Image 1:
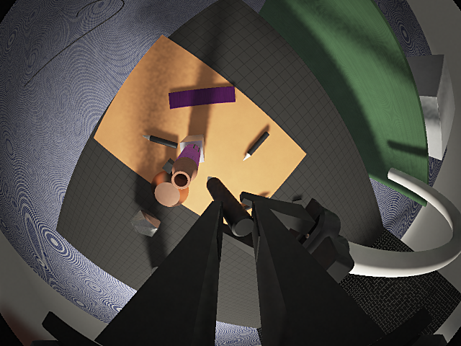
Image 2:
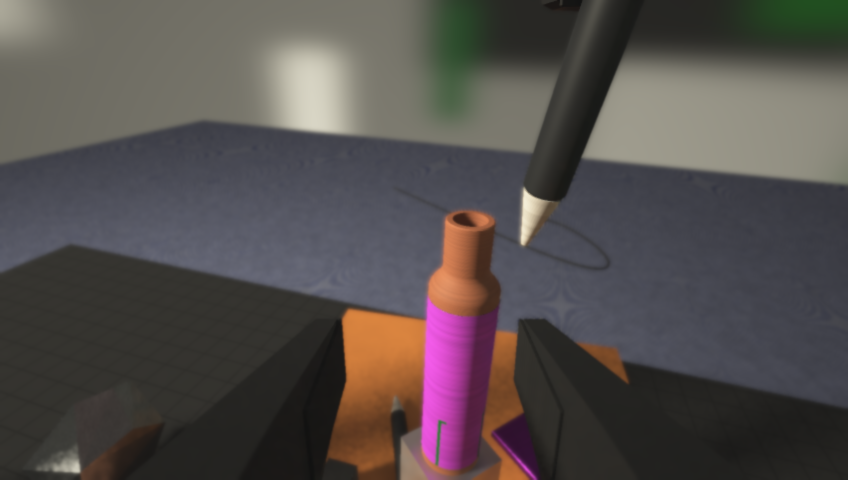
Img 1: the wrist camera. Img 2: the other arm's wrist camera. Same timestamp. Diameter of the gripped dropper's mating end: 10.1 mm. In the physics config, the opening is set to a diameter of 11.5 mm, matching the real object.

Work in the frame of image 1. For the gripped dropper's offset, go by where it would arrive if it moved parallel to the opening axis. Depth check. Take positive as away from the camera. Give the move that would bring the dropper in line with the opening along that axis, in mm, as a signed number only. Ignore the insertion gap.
+7.5
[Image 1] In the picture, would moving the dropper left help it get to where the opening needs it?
Yes
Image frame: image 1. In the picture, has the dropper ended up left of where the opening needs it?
No
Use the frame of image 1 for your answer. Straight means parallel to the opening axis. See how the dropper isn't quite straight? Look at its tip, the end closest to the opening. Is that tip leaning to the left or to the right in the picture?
Left
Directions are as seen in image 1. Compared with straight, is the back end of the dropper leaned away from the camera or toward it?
Toward the camera
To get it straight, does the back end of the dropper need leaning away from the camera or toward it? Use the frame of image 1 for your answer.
Away from the camera
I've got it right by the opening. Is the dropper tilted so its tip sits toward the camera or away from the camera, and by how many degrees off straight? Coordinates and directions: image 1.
Tip away from the camera, 4.5°
